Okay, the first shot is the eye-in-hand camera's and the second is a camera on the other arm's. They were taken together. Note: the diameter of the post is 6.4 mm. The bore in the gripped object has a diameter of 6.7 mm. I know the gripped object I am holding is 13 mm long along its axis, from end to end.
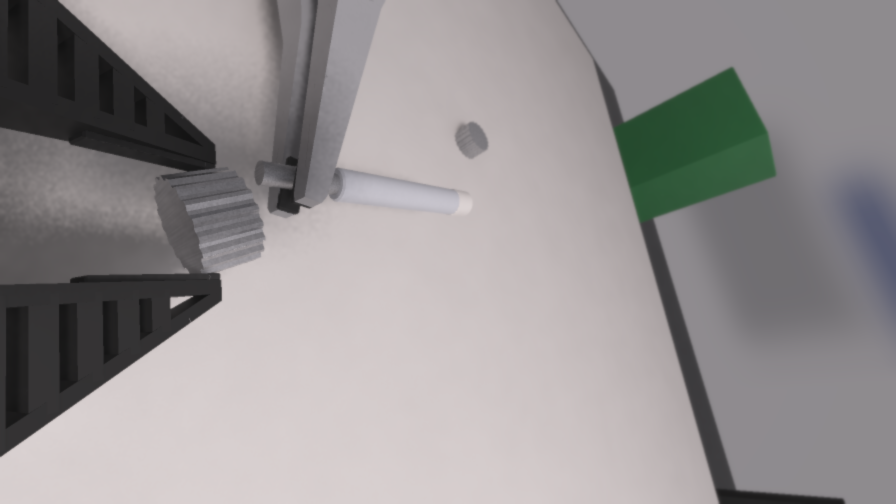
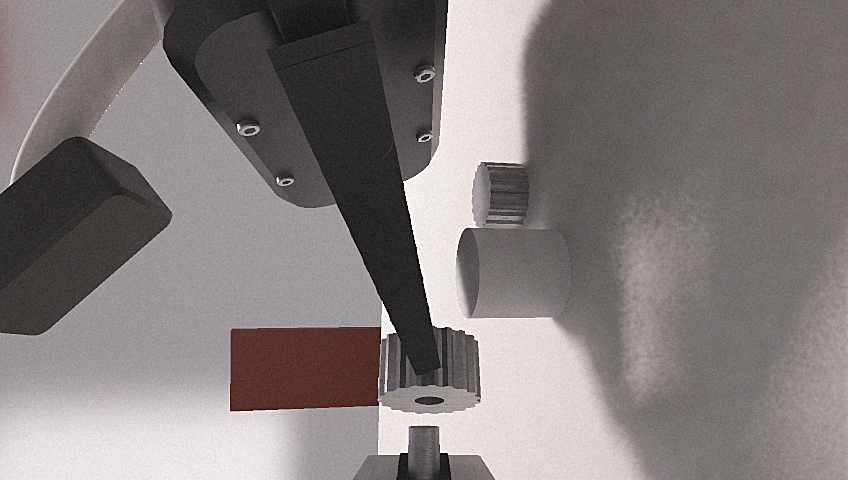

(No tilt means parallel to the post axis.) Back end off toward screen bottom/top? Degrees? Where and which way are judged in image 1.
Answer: Toward screen bottom, 17°

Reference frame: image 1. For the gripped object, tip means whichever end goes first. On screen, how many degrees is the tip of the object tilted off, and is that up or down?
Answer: 17°, up

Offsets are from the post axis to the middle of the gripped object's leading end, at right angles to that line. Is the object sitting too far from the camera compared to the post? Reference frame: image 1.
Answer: No

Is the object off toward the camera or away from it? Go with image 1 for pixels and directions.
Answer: toward

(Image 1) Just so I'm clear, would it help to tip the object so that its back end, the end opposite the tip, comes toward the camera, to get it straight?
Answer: No

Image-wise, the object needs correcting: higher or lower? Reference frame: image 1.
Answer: Higher

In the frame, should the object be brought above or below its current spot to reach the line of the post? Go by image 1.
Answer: Above
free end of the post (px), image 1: [259, 172]
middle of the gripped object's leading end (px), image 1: [239, 214]
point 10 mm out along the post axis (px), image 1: [214, 166]
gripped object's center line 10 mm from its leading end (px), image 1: [194, 225]
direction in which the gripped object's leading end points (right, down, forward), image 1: [0.61, -0.31, 0.73]
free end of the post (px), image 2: [423, 426]
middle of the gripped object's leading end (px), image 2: [429, 400]
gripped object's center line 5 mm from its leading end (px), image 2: [429, 379]
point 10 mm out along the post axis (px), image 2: [423, 376]
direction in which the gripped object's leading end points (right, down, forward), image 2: [0.00, 0.85, -0.53]
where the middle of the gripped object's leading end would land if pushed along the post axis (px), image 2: [429, 422]
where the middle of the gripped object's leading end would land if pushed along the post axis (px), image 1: [259, 216]

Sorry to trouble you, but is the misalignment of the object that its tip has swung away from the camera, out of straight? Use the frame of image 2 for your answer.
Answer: No

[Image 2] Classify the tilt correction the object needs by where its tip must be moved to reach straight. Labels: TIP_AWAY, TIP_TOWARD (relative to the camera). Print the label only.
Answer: TIP_AWAY

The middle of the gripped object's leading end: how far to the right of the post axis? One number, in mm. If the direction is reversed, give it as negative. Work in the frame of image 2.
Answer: 1.2

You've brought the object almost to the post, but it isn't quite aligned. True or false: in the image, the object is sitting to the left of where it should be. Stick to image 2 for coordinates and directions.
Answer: False
